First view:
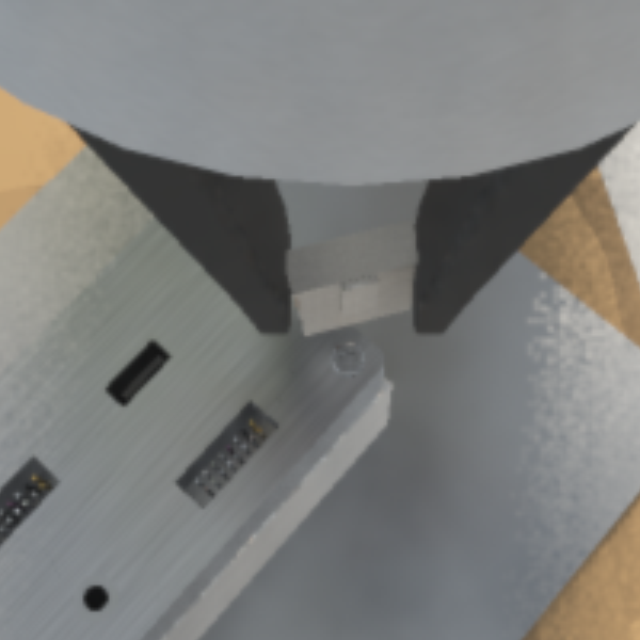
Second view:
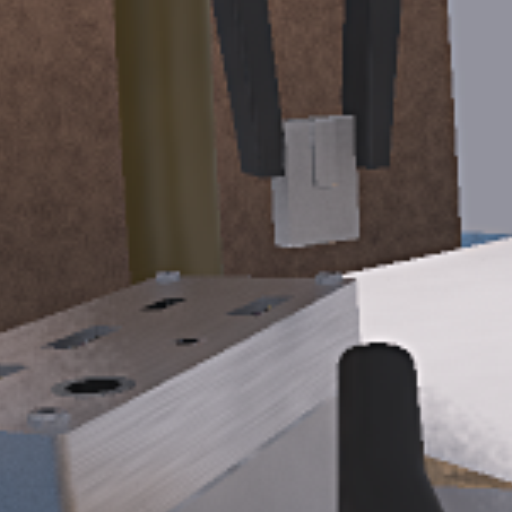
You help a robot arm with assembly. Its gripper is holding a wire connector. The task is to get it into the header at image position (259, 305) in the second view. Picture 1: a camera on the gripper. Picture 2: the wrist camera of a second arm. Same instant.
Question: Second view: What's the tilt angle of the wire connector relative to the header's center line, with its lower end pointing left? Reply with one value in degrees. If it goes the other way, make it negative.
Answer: 1

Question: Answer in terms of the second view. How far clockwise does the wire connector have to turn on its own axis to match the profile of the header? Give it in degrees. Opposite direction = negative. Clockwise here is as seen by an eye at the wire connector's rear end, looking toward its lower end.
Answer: -34

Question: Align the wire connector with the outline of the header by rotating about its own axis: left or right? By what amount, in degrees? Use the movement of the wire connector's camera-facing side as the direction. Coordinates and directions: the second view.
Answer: Right, 34°

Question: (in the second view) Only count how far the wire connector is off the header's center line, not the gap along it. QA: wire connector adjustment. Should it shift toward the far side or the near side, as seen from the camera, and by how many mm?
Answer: Near side, 30.5 mm

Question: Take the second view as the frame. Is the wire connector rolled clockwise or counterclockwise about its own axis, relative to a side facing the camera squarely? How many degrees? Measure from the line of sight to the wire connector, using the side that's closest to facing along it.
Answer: Counterclockwise, 34°

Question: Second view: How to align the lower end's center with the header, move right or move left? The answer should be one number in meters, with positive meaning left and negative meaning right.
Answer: 0.0134

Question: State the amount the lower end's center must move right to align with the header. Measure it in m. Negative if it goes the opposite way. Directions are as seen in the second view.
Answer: -0.0134

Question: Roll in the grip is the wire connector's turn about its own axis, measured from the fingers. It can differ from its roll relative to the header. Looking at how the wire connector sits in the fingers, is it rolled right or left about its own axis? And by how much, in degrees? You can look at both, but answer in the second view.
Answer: Right, 15°

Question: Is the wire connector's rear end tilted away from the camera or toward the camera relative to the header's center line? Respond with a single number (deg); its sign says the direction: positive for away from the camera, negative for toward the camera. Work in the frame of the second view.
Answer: 0
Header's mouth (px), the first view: (227, 453)
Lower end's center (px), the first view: (352, 306)
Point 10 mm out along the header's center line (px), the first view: (220, 445)
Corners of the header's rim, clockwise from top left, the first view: (250, 399), (279, 425), (203, 509), (174, 482)
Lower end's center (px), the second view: (317, 241)
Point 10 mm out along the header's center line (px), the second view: (256, 257)
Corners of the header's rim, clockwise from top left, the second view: (223, 315), (263, 296), (294, 296), (256, 316)
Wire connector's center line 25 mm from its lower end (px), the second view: (312, 132)
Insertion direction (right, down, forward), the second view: [0.06, 1.00, 0.02]
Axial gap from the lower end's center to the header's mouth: 0.0080 m
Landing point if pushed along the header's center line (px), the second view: (320, 276)
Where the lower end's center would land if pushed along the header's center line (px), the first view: (352, 318)

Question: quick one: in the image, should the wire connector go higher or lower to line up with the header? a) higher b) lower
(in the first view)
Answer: b

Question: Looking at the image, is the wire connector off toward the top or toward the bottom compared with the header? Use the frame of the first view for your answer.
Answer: It's off toward the top of the image.
